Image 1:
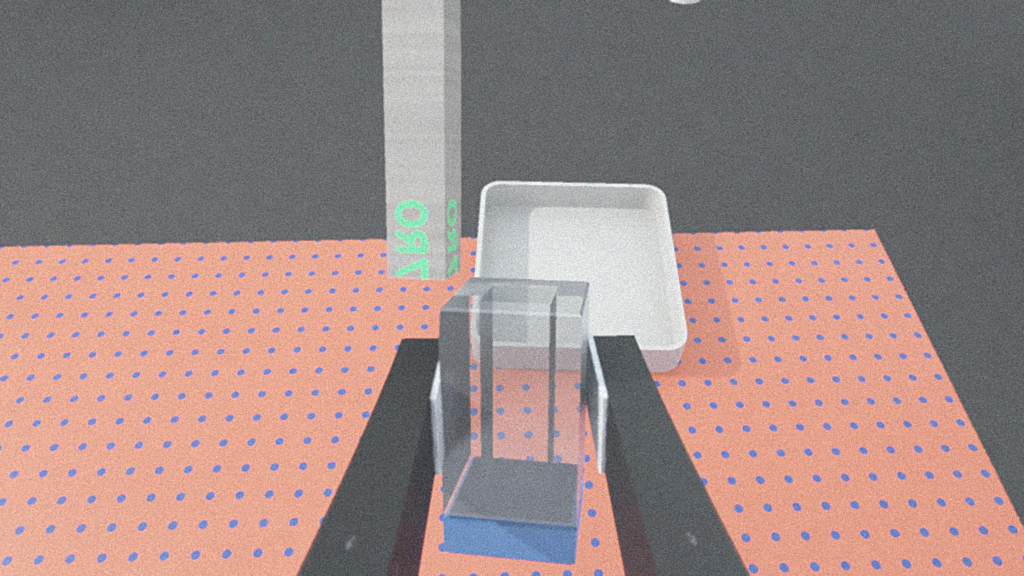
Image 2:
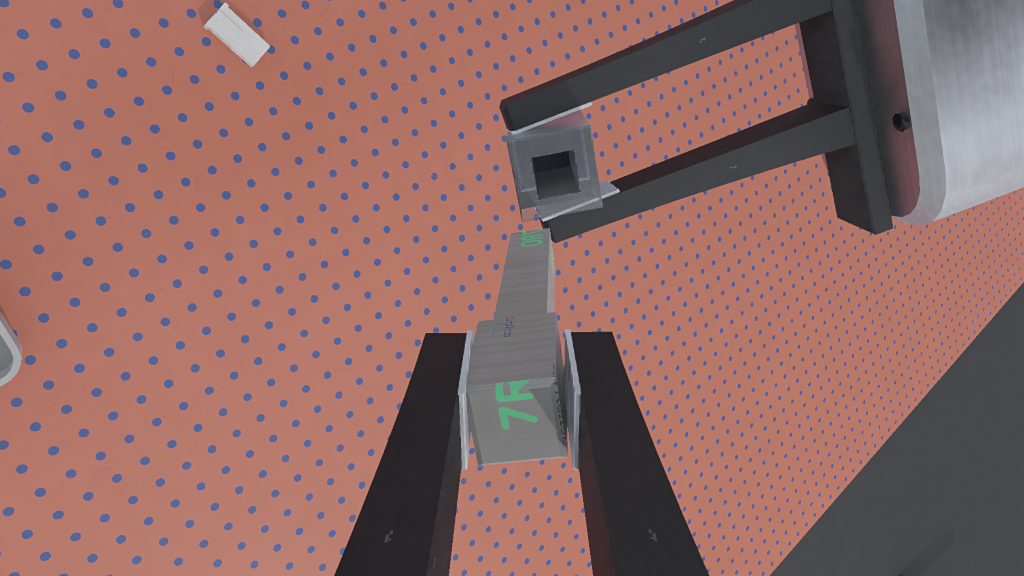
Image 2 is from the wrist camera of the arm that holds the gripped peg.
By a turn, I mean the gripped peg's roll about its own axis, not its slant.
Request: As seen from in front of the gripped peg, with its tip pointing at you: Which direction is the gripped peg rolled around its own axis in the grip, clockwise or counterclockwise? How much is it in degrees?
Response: 8° clockwise
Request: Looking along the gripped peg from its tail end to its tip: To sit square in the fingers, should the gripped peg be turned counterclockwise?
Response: No
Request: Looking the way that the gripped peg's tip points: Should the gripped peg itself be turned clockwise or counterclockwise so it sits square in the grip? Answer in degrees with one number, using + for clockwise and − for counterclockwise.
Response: 8
